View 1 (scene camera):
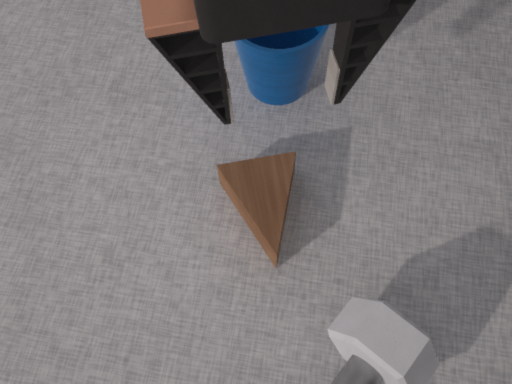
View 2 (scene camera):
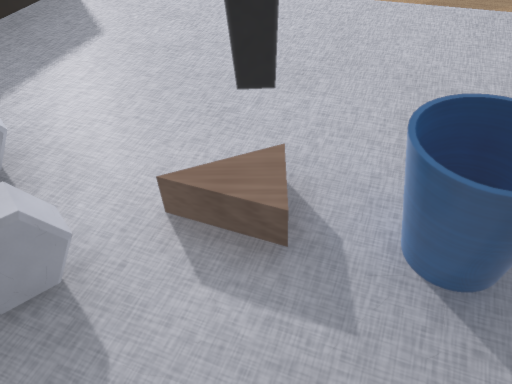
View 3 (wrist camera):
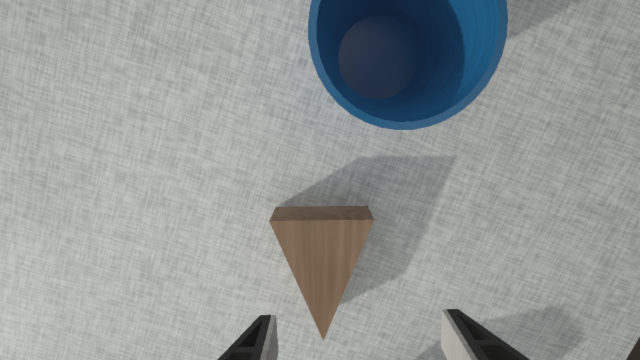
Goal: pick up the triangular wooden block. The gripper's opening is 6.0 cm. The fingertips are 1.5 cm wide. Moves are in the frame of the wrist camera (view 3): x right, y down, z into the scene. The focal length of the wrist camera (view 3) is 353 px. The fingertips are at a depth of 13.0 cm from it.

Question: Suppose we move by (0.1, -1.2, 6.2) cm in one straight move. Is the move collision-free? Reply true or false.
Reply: true

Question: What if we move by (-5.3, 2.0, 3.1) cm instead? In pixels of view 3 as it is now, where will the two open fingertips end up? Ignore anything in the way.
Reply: (169, 348) and (300, 344)

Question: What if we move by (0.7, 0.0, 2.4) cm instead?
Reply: (300, 309) and (438, 305)

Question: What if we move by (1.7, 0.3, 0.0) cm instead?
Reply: (322, 340) and (486, 335)
